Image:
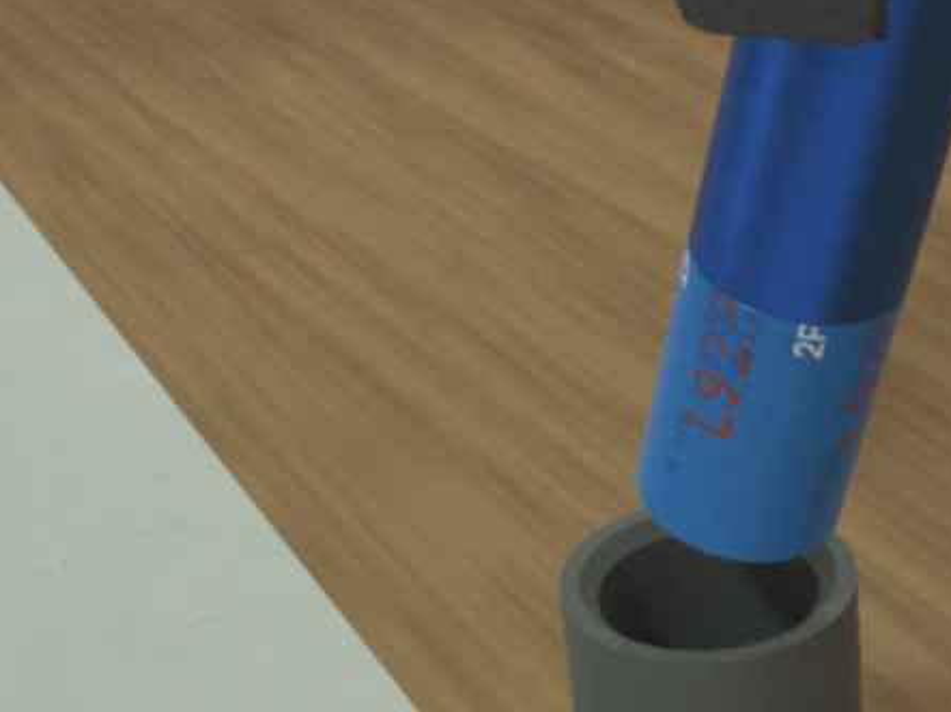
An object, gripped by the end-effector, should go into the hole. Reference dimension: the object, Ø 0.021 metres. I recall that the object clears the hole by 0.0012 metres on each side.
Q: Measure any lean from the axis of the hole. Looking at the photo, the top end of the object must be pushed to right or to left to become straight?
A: left

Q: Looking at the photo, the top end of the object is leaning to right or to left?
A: right

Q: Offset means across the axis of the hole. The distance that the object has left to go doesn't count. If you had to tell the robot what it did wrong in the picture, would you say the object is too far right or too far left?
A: I'd say it's too far right.

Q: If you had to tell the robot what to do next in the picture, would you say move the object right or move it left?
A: I'd say move it left.

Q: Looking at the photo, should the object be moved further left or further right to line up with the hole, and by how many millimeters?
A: Further left, 4 mm

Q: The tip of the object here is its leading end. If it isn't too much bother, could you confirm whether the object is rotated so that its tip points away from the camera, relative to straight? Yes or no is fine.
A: Yes

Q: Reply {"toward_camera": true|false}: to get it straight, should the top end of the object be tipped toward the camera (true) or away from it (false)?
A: {"toward_camera": false}

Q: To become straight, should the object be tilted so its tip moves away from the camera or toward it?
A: It should be tilted so its tip moves toward the camera.

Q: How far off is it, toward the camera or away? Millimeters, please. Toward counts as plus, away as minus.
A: +3 mm

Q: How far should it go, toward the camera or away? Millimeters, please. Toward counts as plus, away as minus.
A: -3 mm

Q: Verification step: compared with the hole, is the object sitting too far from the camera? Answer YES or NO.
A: NO
